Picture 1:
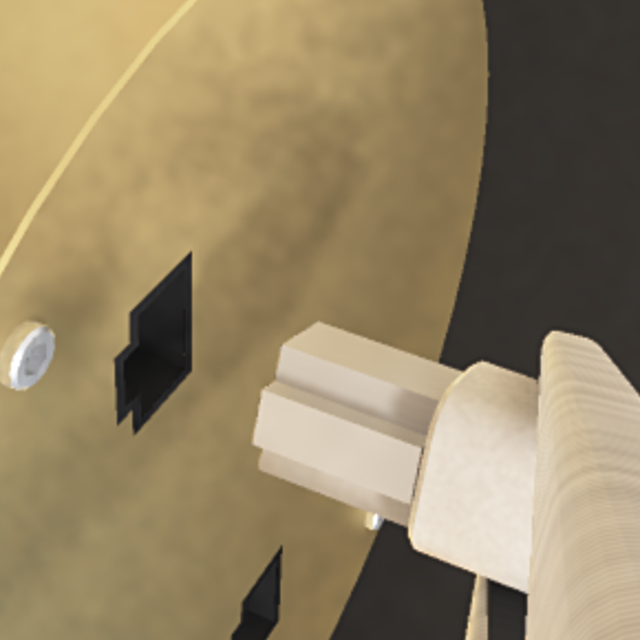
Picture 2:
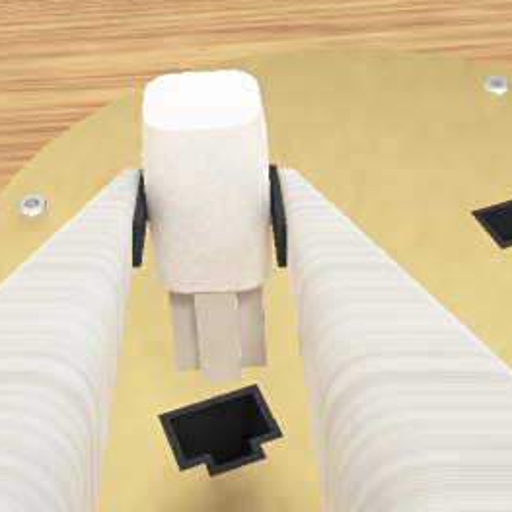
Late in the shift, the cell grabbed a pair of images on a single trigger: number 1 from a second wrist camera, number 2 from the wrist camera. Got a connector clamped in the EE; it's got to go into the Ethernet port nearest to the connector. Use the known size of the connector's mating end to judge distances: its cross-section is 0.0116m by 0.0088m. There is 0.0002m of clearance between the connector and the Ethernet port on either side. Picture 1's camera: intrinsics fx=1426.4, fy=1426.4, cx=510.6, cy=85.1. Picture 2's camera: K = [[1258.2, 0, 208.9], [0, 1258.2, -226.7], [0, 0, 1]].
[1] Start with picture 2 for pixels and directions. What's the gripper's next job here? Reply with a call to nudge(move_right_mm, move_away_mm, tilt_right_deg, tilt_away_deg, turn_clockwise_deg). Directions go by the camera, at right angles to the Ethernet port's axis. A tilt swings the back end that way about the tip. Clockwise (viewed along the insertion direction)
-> nudge(-0.6, -0.9, 2, 1, -20)
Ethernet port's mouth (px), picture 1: (162, 343)
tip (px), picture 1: (286, 393)
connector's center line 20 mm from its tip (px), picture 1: (499, 471)
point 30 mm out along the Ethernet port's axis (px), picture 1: (473, 466)
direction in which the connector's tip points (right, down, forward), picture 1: [-0.92, -0.26, 0.29]
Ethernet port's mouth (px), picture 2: (220, 426)
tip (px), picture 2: (221, 349)
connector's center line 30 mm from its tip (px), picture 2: (206, 161)
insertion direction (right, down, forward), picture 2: [0.03, 0.94, 0.35]
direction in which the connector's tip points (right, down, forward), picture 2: [0.07, 0.93, 0.37]
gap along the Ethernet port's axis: 12.1 mm
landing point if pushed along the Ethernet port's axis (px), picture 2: (224, 420)
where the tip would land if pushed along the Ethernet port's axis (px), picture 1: (166, 346)
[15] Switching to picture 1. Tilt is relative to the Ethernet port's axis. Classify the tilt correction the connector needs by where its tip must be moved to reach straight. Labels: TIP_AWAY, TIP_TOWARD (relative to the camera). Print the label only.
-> TIP_TOWARD
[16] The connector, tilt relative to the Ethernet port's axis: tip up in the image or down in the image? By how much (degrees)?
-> down, 1°
